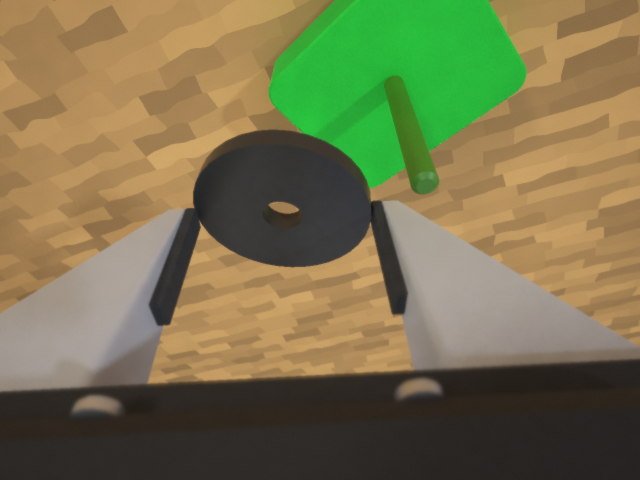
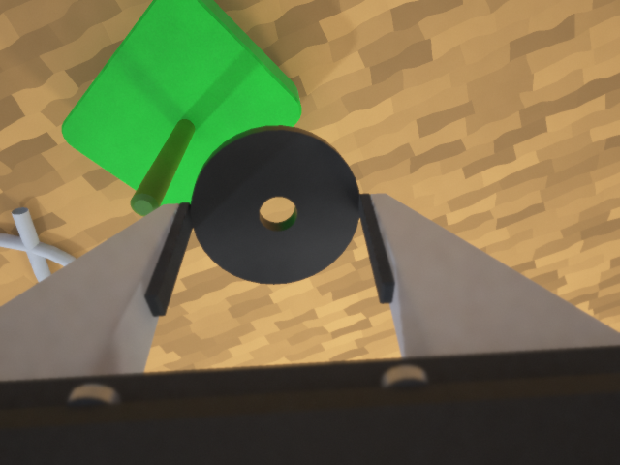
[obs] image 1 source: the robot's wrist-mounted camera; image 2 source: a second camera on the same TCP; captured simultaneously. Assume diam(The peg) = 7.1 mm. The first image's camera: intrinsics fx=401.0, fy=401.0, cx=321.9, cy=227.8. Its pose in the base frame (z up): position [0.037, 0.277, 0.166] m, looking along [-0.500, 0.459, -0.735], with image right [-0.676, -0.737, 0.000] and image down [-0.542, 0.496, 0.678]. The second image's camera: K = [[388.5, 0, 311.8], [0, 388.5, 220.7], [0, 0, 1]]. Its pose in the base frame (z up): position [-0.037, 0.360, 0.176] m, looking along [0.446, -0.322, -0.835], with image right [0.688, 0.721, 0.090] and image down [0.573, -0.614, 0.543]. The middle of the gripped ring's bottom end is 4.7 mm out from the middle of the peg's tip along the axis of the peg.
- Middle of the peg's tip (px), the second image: x=143, y=207
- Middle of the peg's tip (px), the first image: x=425, y=186
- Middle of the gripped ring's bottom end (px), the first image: x=285, y=200
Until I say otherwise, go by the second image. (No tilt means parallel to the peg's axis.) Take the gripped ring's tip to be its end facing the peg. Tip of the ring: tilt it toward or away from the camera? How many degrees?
Toward, 7°
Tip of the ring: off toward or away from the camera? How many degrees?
Away, 7°
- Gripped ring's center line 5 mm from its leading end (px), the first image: x=282, y=215
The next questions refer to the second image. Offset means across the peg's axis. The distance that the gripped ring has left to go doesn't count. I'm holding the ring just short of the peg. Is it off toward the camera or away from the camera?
It's off toward the camera.
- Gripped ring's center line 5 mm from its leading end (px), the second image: x=278, y=214
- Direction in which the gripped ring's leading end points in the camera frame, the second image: [-0.15, -0.44, 0.89]
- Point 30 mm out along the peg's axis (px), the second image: x=101, y=286
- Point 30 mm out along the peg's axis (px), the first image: x=455, y=279
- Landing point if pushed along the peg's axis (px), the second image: x=276, y=197
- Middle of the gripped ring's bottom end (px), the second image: x=277, y=206
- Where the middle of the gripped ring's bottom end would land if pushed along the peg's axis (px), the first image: x=286, y=188
